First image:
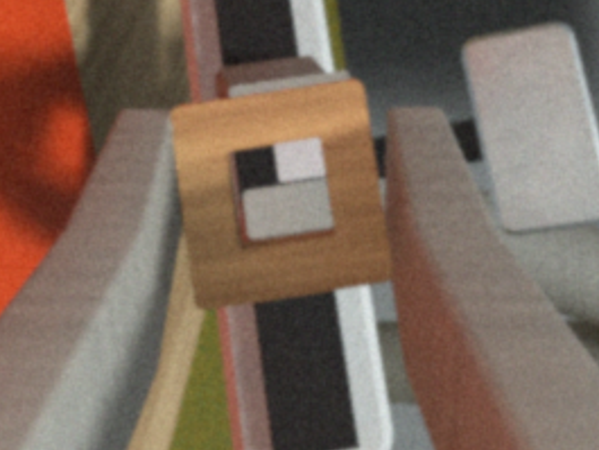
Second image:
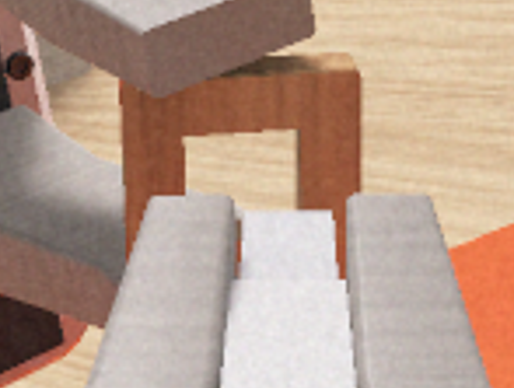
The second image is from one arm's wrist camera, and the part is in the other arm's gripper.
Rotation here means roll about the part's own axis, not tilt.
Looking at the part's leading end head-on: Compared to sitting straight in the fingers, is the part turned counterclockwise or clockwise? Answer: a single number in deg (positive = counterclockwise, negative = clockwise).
-8

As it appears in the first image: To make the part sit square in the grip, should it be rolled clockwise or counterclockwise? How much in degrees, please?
8° clockwise

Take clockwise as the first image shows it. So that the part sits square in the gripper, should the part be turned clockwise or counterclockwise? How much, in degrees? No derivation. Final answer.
8° clockwise
